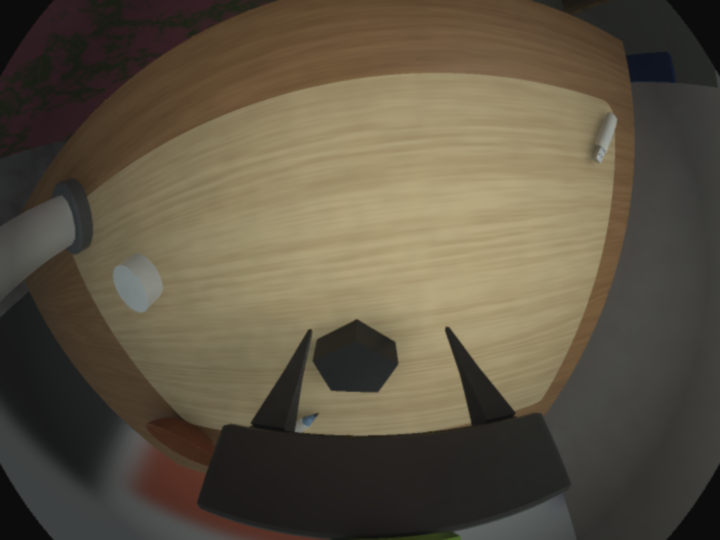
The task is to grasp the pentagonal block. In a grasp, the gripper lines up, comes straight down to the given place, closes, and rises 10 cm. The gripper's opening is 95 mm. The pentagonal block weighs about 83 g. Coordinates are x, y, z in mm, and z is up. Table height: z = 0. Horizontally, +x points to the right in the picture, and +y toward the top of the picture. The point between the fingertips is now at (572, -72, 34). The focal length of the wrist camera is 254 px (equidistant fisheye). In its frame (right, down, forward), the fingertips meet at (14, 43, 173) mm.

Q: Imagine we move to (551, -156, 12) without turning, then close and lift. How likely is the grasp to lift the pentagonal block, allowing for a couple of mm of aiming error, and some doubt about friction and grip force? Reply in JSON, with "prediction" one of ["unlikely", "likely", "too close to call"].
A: {"prediction": "too close to call"}

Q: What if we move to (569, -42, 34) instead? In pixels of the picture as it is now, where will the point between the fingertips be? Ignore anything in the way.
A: (378, 295)

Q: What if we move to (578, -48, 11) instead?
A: (387, 285)

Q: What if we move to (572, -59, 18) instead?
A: (379, 302)
